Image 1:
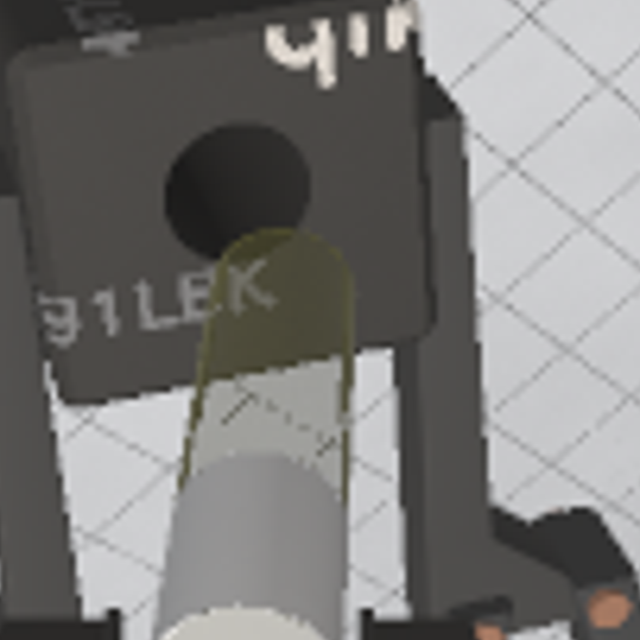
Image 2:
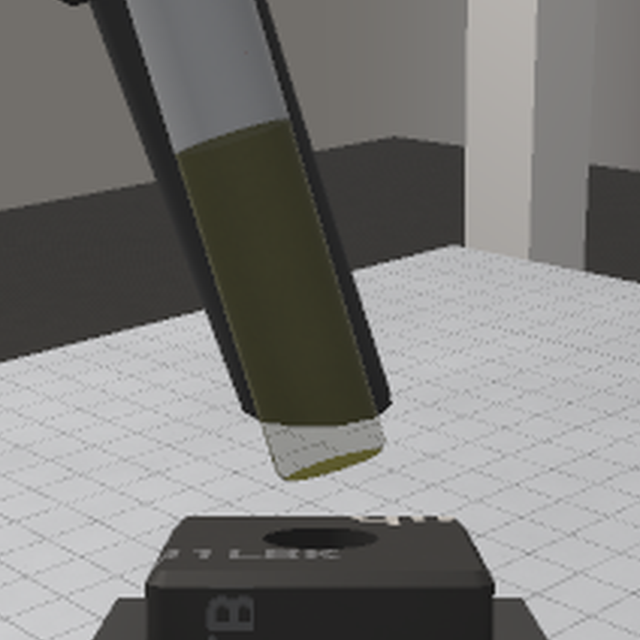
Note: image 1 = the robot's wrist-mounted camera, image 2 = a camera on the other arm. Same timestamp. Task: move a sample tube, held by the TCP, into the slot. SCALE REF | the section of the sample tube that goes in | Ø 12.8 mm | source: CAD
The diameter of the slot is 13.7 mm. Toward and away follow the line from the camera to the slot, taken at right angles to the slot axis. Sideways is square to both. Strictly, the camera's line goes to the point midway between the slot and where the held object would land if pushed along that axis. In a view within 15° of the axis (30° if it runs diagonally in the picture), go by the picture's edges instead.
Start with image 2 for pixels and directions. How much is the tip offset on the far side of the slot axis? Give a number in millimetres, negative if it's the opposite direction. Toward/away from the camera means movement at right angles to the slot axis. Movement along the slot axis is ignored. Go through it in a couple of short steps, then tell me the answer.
Image 2: tip at [333, 464], slot at [320, 538]
Image 1: tip at [283, 289], slot at [237, 193]
Let g be the gap along the axis, d the offset away from image 2's camera, and s the offset to the right in image 2
s ≈ 1.4 mm
In image 2 it looks 8.3 mm out along the axis: 0.98 g + 0.19 d = 8.3
In image 1 it looks 9.3 mm out along the axis: 0.45 g - 0.82 d + 0.34 s = 9.3
Solving: g = 9.5 mm, d = -5.5 mm
Answer: -5.5
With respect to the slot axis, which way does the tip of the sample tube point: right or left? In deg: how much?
right, 17 deg
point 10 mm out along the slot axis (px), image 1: [264, 239]
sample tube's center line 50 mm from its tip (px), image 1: [249, 634]
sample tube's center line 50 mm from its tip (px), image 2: [195, 16]
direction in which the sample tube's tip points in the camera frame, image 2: [0.29, 0.93, 0.20]
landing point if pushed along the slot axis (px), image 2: [332, 547]
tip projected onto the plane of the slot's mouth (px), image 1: [258, 244]
